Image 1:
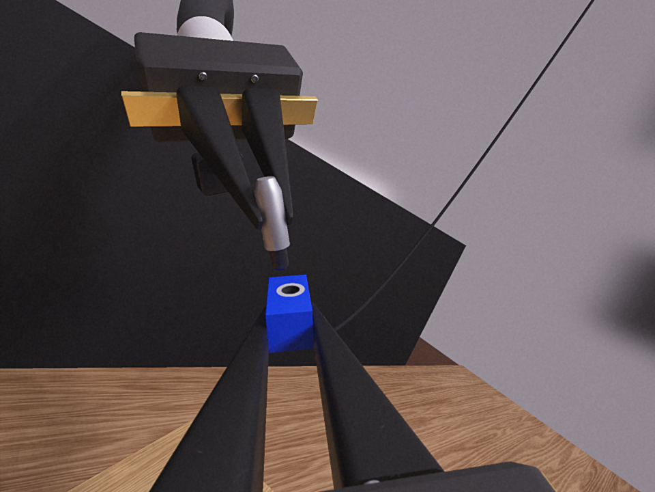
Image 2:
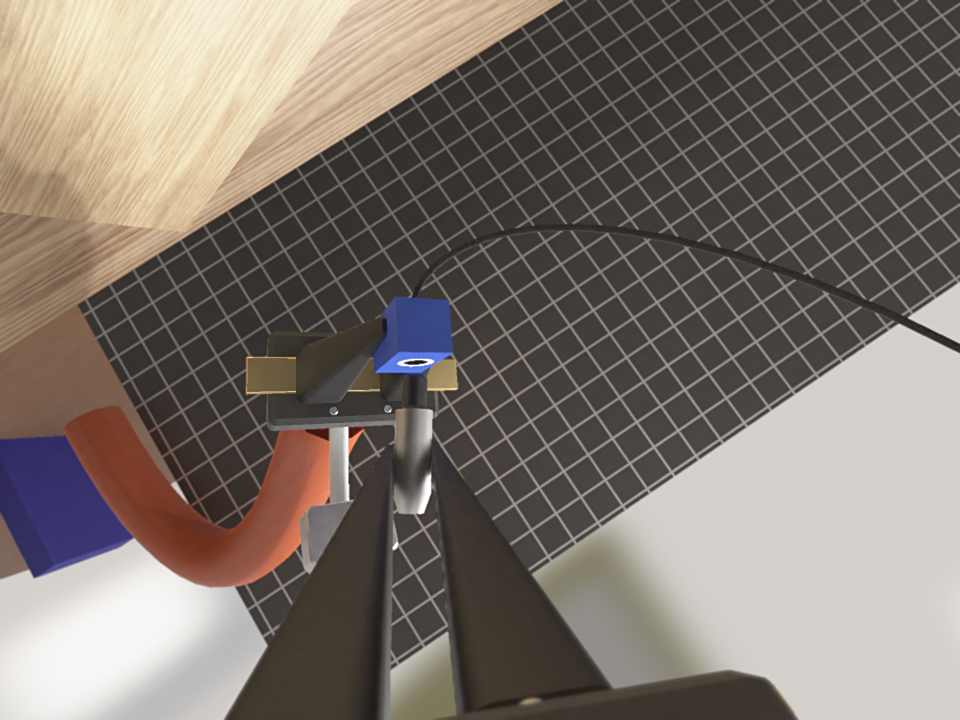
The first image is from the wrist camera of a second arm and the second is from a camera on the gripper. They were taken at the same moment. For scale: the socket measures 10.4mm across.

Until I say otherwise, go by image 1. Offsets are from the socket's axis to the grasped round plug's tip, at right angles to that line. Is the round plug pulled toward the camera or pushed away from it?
pushed
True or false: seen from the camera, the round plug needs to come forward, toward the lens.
True
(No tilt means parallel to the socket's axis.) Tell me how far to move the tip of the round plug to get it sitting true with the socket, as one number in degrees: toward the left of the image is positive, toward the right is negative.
5°
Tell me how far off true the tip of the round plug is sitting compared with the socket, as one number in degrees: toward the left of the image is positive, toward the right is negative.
-5°
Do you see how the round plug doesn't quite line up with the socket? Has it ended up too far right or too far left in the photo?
It's ended up too far left.
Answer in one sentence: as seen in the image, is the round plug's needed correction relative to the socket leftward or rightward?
Its needed correction is rightward.
